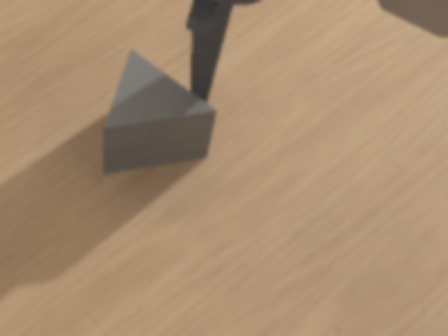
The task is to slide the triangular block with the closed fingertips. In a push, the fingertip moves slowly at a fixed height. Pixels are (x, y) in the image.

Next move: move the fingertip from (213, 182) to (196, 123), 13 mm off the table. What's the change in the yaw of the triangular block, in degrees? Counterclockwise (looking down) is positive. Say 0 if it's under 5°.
38

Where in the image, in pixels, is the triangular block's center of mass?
(147, 120)

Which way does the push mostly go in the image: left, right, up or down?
up
